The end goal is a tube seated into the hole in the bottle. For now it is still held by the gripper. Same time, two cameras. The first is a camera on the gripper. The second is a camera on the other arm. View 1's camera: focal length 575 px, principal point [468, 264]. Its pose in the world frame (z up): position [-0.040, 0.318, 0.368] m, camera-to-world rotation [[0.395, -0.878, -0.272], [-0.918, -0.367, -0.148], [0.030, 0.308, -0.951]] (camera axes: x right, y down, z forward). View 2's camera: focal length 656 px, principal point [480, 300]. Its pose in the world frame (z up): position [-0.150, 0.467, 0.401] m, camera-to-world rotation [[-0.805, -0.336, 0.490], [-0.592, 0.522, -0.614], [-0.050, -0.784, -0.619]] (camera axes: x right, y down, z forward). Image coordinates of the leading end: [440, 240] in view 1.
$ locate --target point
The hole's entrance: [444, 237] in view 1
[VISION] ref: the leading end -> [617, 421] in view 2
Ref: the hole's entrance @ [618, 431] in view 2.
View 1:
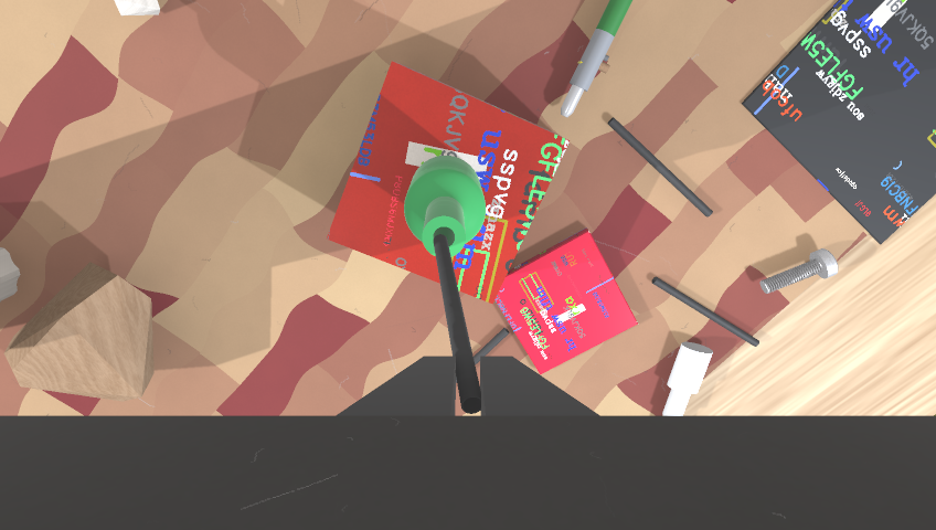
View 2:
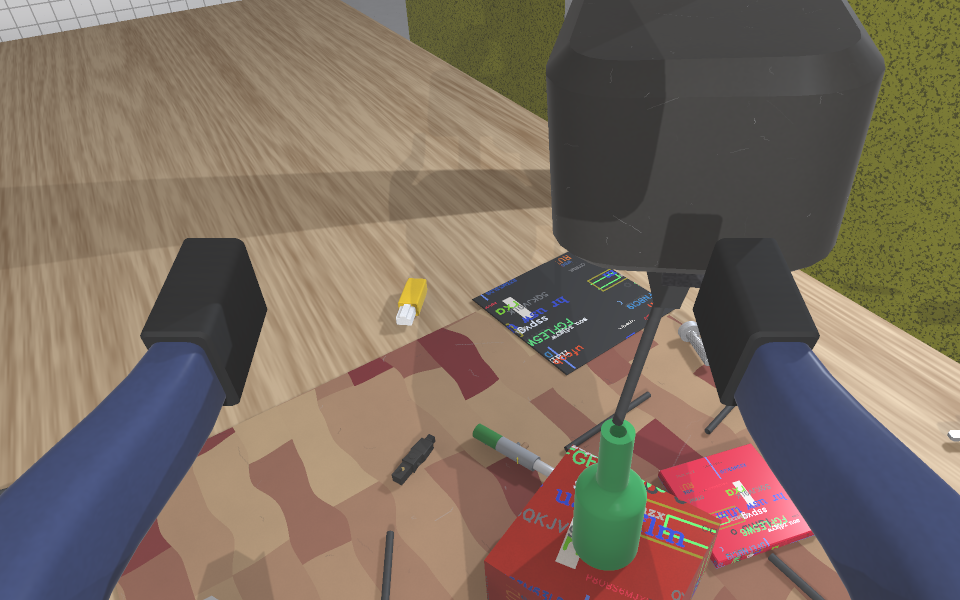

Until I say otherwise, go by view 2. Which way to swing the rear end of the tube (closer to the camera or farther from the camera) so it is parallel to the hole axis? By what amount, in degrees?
closer, 6°

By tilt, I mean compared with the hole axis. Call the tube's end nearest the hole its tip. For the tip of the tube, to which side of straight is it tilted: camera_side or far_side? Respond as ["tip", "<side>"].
["tip", "camera_side"]

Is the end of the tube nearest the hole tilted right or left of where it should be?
left

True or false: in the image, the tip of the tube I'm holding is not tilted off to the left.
False

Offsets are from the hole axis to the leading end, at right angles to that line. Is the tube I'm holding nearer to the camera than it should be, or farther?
It's nearer than it should be.

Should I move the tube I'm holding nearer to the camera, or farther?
I should move it farther.

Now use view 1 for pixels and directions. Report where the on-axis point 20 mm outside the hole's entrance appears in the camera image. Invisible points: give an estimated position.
[443, 256]

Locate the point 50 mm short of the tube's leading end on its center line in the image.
[458, 335]

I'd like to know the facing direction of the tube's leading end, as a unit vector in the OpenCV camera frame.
[-0.12, -0.46, 0.88]

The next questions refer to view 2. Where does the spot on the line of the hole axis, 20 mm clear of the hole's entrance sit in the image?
[622, 396]

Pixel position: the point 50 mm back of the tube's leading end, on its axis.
[653, 320]

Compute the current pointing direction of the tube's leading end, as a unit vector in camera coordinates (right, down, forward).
[-0.13, 0.81, 0.57]

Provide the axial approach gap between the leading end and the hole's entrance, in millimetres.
6.5 mm

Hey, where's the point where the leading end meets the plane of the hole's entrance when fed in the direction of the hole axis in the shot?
[616, 432]

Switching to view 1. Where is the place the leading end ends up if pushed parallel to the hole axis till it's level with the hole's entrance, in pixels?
[440, 235]

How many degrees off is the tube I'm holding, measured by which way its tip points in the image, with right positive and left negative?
-6°

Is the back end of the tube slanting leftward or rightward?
It slants rightward.
